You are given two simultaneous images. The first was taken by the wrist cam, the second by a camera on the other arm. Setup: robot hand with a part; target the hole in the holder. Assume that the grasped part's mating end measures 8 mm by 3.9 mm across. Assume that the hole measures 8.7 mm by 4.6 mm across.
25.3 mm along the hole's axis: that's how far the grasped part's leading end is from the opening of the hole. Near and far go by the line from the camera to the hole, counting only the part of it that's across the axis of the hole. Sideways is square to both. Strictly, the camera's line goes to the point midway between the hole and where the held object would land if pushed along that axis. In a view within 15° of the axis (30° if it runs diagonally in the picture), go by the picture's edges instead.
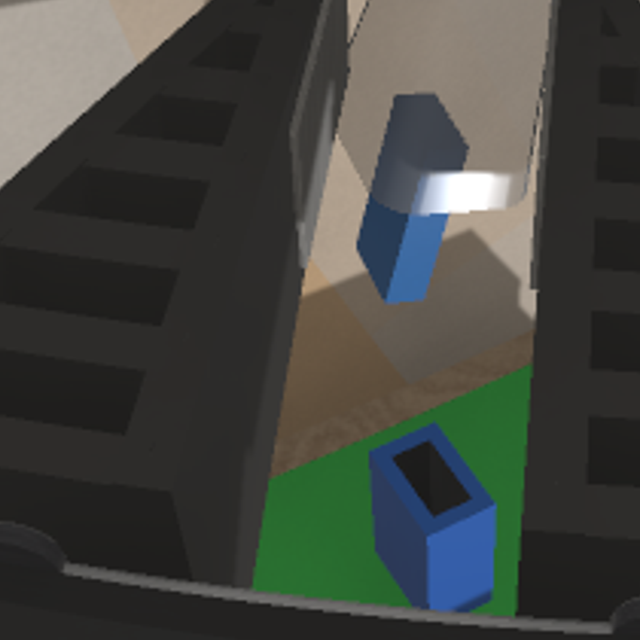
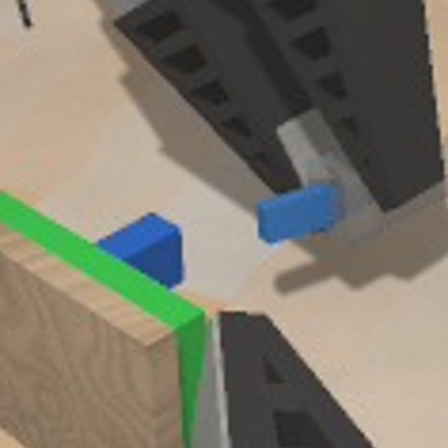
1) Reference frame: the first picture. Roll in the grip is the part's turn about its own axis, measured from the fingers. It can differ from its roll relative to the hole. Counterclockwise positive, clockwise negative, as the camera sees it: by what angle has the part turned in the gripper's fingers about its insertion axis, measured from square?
28°

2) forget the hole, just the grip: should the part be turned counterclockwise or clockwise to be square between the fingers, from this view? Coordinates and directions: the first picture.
clockwise

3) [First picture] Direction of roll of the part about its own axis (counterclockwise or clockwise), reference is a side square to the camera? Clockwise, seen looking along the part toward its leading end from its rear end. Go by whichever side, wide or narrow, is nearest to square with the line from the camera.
Counterclockwise

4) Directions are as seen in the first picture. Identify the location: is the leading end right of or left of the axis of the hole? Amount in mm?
Left, 3.7 mm

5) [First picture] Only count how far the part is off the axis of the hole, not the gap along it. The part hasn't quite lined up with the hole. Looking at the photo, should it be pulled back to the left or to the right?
It should be pulled back to the right.

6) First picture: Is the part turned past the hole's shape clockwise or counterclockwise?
clockwise

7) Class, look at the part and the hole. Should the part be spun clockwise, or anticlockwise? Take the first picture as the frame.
anticlockwise

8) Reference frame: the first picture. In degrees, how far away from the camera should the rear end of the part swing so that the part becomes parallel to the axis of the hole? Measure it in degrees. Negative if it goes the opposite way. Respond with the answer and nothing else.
-9

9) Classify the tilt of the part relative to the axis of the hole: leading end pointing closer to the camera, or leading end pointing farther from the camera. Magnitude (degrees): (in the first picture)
Closer, 9 degrees

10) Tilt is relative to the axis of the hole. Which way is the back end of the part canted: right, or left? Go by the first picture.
It's canted right.

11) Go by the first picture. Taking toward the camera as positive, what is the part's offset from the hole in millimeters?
-6.4 mm

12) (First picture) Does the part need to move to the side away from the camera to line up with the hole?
No
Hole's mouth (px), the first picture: (431, 477)
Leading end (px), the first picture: (388, 274)
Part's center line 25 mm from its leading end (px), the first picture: (448, 60)
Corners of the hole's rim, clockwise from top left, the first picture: (390, 456), (429, 439), (472, 499), (433, 517)
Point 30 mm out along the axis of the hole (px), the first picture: (429, 295)
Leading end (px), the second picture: (261, 224)
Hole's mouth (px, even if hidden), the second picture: (168, 246)
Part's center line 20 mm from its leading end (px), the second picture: (345, 197)
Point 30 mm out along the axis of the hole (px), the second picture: (277, 184)
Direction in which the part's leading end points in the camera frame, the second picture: [-0.90, 0.26, -0.36]
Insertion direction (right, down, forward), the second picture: [-0.75, 0.38, -0.55]
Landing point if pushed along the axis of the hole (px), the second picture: (169, 278)
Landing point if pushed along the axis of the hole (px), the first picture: (394, 427)
